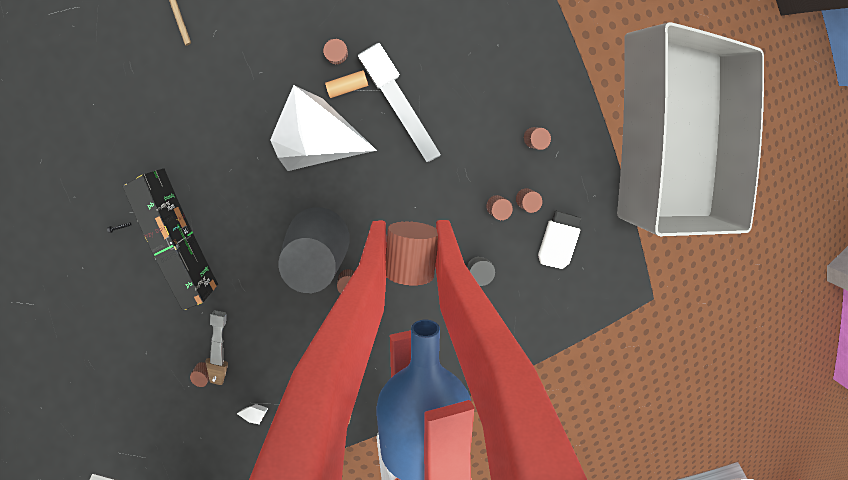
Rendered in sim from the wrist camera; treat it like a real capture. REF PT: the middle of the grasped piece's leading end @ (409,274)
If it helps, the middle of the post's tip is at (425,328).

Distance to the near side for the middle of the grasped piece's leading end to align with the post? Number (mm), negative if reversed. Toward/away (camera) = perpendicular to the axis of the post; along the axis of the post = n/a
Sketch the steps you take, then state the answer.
Leading end at (409,274), post at (425,328)
Gap along the axis ≈ 21.9 mm
Pushed straight on, it lands at (409,323)
Its miss has a component of 4.6 px to the far side
Scale that way ≈ 1.69 px/mm
Offset = 4.6 / 1.69 = 2.7 mm
Answer: +2.7

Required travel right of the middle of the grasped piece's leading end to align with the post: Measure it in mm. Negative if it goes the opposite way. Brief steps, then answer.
Leading end at (409,274), post at (425,328)
Gap along the axis ≈ 21.9 mm
Pushed straight on, it lands at (409,323)
Its miss has a component of 15.8 px left
Scale that way ≈ 2.69 px/mm
Offset = 15.8 / 2.69 = 5.9 mm
Answer: +5.9

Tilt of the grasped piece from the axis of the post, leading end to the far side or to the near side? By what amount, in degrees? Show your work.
Leading end at (409,274)
10 mm back along its center line: (411,247)
If it were straight, that would be at (408,249)
The difference has a component of 1.9 px to the far side
At about 1.44 px/mm, that's 1.9 / 1.44 = 1.3 mm
Its tail end leans asin(1.3 / 10) = 7° that way, so its leading end points to the near side
Answer: near side, 7°

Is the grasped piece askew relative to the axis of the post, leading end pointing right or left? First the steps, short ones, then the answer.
Leading end at (409,274)
10 mm back along its center line: (411,247)
If it were straight, that would be at (408,249)
The difference has a component of 3.0 px right
At about 2.96 px/mm, that's 3.0 / 2.96 = 1.0 mm
Its tail end leans asin(1.0 / 10) = 6° that way, so its leading end points left
Answer: left

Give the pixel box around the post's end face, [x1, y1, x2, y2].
[410, 319, 440, 337]

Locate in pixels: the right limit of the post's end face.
(440,328)

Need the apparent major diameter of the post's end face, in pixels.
29 px

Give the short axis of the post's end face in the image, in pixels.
18 px

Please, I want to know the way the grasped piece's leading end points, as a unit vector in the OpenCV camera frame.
[-0.11, 0.93, 0.34]

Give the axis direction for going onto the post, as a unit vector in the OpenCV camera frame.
[-0.01, 0.88, 0.47]
